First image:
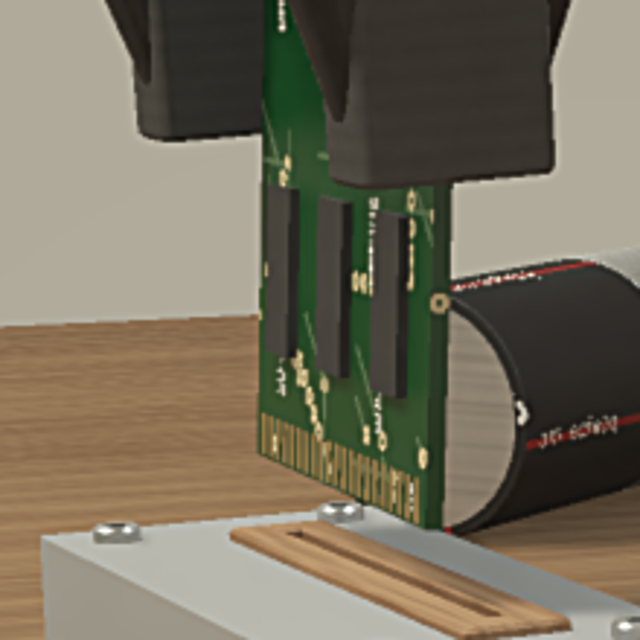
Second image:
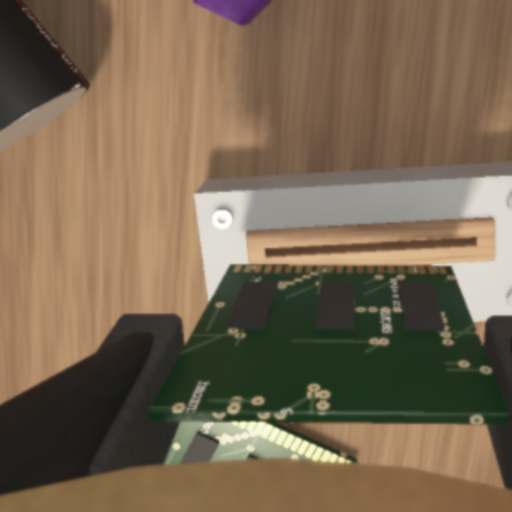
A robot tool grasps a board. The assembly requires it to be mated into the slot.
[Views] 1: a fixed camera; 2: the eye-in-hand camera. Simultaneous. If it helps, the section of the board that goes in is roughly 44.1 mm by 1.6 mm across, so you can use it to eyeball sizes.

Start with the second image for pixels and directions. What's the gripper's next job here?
Tilt the board's rear end 3 deg away from the viewer, pivoting on its leading end. Turn it 4 deg anticlockwise, as seen from its rear end. Move the board 6.1 mm to the right and 1.8 mm toward the viewer. Then push it straight in.
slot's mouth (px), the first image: (389, 569)
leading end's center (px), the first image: (344, 490)
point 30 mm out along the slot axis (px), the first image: (380, 209)
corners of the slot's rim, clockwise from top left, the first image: (282, 530), (301, 528), (510, 614), (488, 616)
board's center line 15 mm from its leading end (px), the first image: (348, 313)
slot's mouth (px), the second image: (370, 247)
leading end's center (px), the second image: (340, 268)
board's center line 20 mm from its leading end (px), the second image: (336, 319)
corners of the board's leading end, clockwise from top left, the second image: (231, 263), (449, 264), (449, 272), (232, 271)
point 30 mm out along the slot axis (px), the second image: (374, 331)
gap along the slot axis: 5.9 mm
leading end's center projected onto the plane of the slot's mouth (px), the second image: (341, 254)
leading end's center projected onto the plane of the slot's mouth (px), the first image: (346, 559)
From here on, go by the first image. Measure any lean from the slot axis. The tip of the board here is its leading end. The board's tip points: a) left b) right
a
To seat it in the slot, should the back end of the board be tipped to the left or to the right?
left
